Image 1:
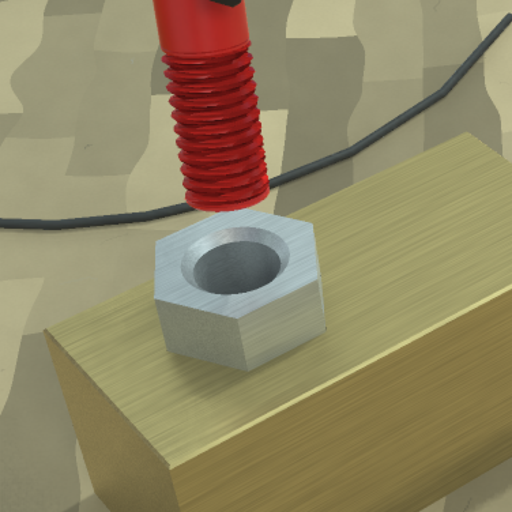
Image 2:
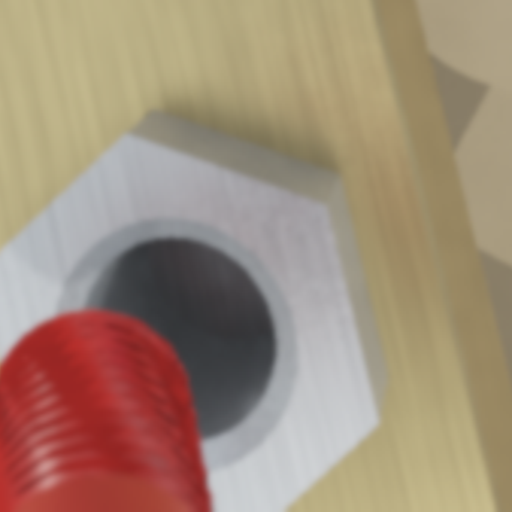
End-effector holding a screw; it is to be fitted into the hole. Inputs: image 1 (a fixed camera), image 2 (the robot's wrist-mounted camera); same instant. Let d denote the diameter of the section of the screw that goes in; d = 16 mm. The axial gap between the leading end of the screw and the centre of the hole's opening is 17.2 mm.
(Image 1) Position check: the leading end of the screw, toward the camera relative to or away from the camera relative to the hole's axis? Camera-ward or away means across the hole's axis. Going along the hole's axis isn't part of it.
toward
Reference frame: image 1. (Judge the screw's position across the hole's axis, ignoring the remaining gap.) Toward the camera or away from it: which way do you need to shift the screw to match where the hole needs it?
Away
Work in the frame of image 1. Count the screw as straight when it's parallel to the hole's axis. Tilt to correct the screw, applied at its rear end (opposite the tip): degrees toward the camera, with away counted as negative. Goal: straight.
15°
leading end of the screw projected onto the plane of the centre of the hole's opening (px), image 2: (130, 346)
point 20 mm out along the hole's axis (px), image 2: (129, 419)
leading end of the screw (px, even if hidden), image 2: (88, 408)
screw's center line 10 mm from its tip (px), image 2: (92, 465)
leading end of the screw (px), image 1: (228, 197)
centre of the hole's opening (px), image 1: (235, 259)
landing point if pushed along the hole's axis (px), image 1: (242, 270)
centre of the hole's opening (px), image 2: (173, 345)
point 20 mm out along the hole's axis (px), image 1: (218, 174)
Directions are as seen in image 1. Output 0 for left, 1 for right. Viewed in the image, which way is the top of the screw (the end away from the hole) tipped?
1
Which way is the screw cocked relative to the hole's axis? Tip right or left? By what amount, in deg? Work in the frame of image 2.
left, 14°
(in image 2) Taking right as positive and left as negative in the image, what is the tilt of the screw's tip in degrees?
-14°
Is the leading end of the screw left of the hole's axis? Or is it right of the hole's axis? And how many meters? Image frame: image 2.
left, 0.0037 m
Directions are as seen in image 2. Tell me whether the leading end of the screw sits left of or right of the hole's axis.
left
